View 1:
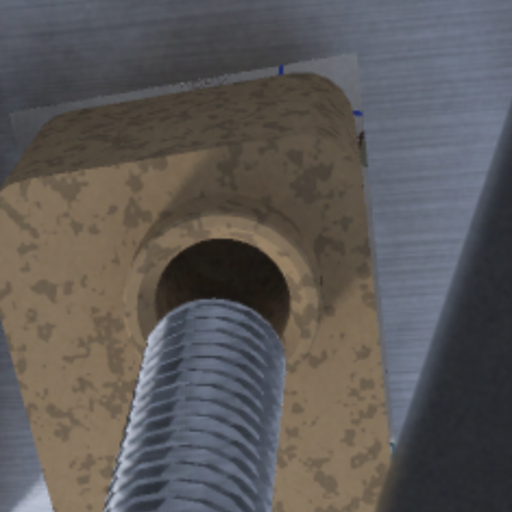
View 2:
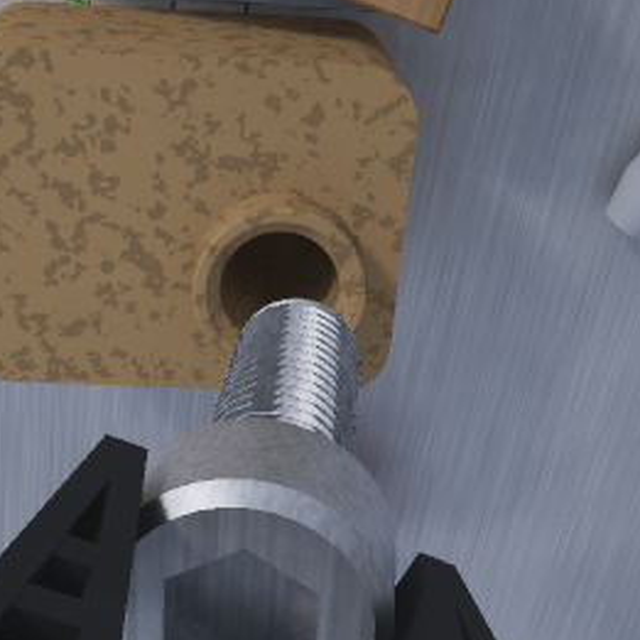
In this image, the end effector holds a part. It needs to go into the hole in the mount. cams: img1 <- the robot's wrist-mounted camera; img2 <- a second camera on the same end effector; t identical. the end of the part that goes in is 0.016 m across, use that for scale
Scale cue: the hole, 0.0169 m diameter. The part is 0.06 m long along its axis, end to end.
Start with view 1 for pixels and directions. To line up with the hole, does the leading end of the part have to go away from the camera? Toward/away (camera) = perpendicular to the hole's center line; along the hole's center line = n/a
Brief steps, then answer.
View 1: tip at [215, 359], hole at [221, 311]
View 2: tip at [297, 355], hole at [280, 294]
Let g be the gap along the axis, d the offset away from view 1's camera, and s the offset to the right in view 1
s ≈ 0.1 mm
In view 1 it looks 5.2 mm out along the axis: 0.36 g + 0.93 d = 5.2
In view 2 it looks 7.8 mm out along the axis: 0.38 g - 0.41 d + 0.83 s = 7.8
Solving: g = 18.6 mm, d = -1.6 mm
So: Yes
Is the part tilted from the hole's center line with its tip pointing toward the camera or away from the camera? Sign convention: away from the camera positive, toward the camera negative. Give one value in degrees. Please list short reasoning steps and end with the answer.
Tip at [215, 359]
20 mm back along its center line: [196, 467]
If it were straight, that would be at [203, 442]
The difference has a component of 26.6 px away from the camera
At about 9.12 px/mm, that's 26.6 / 9.12 = 2.9 mm
Its rear end leans asin(2.9 / 20) = 8° that way, so its tip points toward the camera
So: -8
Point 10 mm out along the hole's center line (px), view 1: [216, 343]
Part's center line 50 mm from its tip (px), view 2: [254, 560]
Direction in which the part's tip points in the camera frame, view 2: [0.10, -0.46, 0.88]
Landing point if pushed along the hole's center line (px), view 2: [290, 299]
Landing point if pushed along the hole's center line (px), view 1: [224, 299]
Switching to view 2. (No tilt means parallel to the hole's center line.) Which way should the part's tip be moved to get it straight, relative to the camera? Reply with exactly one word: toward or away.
toward
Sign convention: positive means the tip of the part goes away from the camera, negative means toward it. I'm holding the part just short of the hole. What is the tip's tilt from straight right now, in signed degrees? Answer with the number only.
5
